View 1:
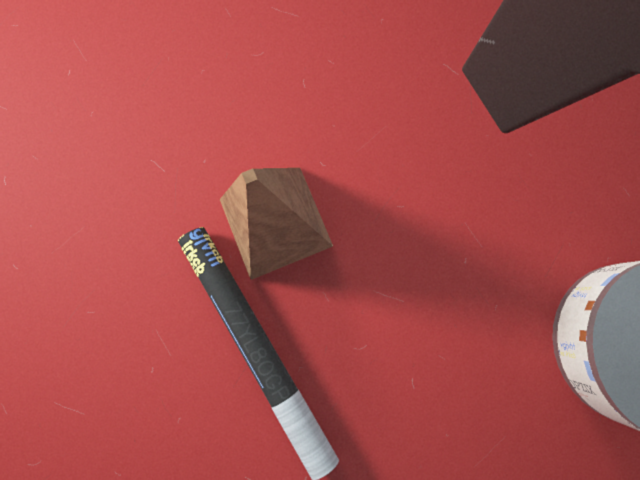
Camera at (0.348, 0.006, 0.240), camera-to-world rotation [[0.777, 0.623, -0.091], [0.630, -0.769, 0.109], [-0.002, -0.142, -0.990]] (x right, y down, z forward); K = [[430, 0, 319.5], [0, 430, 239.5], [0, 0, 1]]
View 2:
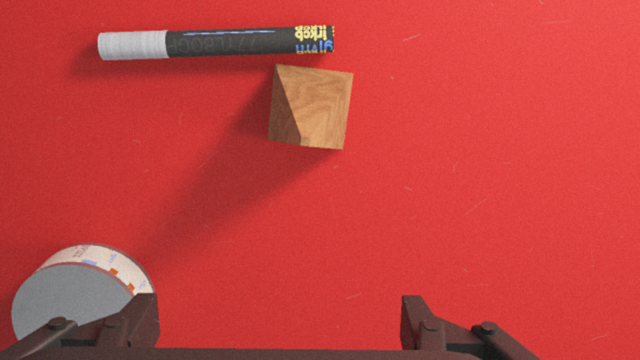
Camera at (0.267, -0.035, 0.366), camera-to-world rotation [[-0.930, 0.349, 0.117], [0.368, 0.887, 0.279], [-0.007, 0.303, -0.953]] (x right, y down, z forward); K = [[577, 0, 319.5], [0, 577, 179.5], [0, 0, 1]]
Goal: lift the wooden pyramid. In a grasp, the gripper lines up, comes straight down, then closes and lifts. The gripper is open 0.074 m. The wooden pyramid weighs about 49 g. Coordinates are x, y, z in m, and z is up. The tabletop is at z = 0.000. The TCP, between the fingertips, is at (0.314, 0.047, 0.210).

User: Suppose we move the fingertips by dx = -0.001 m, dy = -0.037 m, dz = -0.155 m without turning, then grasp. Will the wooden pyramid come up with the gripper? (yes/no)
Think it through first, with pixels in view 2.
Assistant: Open fingertips: (208, 108) and (344, 109)
Their height above the table: 0.055 m
Way in: clear.
The fingers overlap it by 0.036 m from their tips.
Width at the pads: 0.021 m
Once gripped, the pads press on it about 15° from head-on.
Weight: about 49 g
Center of mass: (308, 115), 0.006 m horizontally from the middle of where it's gripped
The pads can hold that.
Answer: yes

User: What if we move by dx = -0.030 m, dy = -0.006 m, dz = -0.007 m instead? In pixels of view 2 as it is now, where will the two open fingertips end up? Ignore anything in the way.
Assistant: (243, 255) and (482, 257)

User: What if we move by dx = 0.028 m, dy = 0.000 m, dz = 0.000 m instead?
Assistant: (78, 342) and (315, 345)
